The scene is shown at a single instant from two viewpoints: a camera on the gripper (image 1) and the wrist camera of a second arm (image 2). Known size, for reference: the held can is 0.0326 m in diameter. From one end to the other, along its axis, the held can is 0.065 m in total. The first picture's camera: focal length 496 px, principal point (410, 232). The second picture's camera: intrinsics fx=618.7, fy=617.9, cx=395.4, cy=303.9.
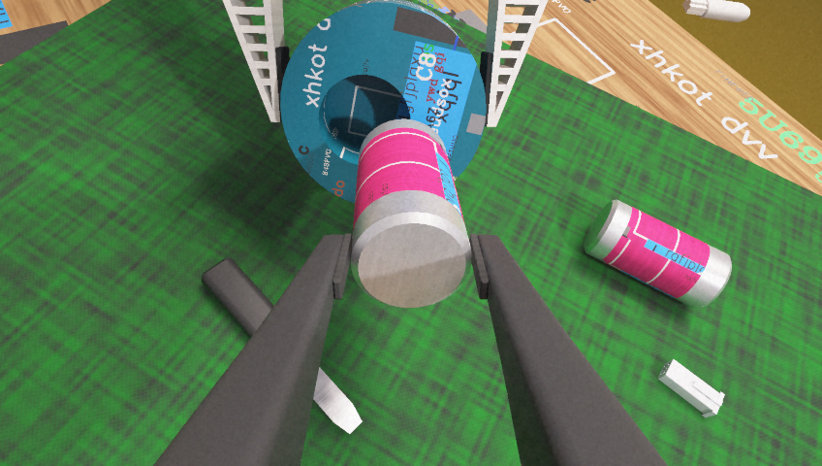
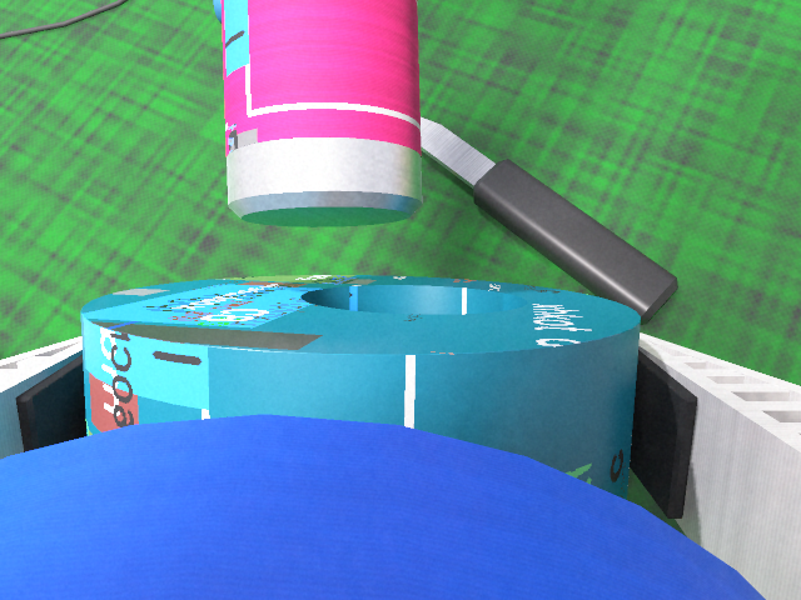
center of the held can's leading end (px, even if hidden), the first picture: (402, 158)
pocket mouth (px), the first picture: (364, 122)
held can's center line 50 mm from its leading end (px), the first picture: (409, 236)
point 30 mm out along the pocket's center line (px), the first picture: (358, 146)
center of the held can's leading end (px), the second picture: (327, 218)
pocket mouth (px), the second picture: (413, 297)
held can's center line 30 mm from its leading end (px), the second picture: (321, 41)
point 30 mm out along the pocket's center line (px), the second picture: (418, 99)
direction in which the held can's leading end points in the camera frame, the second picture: [0.03, 1.00, 0.02]
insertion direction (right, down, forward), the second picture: [-0.02, 0.99, 0.14]
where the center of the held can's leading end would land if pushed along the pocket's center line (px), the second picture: (326, 288)
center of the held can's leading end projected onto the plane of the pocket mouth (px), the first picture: (402, 148)
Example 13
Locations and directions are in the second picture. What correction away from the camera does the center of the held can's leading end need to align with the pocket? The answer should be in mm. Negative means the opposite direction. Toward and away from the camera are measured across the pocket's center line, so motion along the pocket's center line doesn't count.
-10.7
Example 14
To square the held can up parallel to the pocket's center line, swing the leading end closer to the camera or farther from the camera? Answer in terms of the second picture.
farther
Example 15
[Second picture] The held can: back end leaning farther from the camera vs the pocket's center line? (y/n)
yes
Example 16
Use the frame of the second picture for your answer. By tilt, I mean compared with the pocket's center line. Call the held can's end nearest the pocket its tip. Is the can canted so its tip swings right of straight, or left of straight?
Right
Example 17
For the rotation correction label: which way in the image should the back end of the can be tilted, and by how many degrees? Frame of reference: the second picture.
Right, 2°
